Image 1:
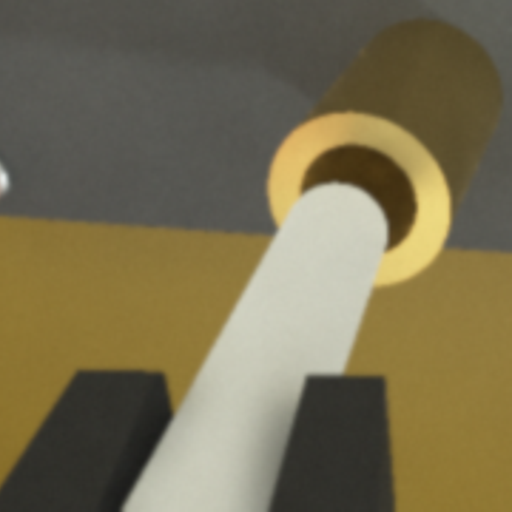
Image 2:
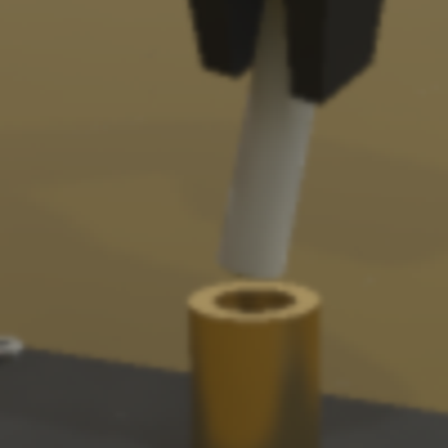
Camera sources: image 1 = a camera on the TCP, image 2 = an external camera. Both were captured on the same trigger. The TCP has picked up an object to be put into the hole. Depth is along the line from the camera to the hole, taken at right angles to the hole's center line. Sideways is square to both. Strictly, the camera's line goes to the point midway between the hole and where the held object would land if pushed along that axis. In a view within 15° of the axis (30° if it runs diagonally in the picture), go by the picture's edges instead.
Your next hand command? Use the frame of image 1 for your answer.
Tilt the object's tail end 4° to the left and 10° further from the camera, pivoting on its tip. Then guide it straight in.

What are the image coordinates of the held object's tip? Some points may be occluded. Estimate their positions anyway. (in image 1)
[337, 230]

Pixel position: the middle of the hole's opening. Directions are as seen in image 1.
[358, 200]

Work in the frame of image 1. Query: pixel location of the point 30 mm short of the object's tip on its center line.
[221, 491]

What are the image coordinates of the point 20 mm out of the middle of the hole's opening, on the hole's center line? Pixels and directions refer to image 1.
[256, 360]

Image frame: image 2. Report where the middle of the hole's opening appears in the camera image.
[254, 300]

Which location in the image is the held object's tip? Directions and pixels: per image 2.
[249, 271]

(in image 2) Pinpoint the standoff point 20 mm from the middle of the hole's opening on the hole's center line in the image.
[253, 141]

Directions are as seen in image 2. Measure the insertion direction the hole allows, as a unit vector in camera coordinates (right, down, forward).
[-0.01, 0.98, 0.21]

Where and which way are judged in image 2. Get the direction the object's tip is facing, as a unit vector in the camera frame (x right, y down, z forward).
[-0.19, 0.96, 0.18]

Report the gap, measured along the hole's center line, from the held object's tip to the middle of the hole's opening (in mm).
3.8 mm

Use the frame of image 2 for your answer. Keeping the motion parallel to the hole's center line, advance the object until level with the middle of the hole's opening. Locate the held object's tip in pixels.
[249, 301]

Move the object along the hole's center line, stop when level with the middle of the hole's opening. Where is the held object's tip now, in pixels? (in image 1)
[353, 205]
